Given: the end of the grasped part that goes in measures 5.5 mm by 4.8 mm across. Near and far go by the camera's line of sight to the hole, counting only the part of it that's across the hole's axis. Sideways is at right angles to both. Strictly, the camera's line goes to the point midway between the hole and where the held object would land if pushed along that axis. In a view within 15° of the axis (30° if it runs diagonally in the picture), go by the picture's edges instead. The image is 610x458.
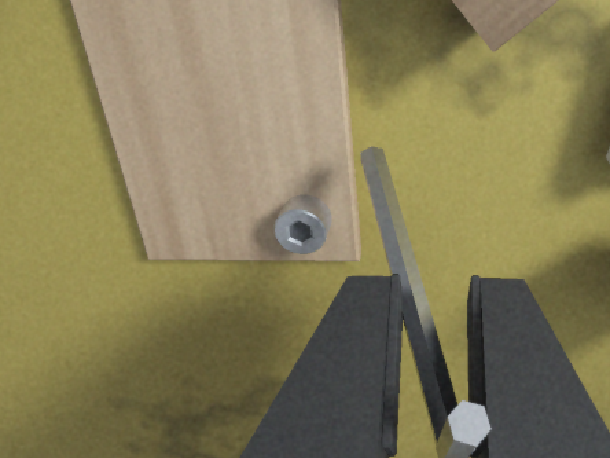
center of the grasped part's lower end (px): (371, 153)
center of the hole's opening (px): (299, 233)
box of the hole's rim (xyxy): [288, 223, 311, 243]
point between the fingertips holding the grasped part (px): (435, 288)
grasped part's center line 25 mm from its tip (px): (400, 258)
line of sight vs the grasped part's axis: 54 degrees
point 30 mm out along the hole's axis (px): (263, 319)
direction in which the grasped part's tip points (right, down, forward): [-0.27, -0.81, 0.52]
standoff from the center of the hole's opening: 4.5 mm
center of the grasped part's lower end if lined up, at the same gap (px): (295, 243)
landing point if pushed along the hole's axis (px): (373, 144)

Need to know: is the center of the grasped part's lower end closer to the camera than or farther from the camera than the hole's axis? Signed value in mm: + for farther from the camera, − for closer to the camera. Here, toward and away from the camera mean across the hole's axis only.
-28.3

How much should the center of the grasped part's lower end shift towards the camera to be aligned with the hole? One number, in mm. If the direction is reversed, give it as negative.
-28.3

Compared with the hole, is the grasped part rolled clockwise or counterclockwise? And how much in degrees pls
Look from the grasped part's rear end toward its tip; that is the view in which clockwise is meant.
0 degrees

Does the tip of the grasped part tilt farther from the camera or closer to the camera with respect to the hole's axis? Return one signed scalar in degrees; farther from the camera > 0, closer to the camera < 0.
-22

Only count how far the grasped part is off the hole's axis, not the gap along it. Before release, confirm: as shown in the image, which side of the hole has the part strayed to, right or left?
Right

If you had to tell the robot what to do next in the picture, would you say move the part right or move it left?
I'd say move it left.
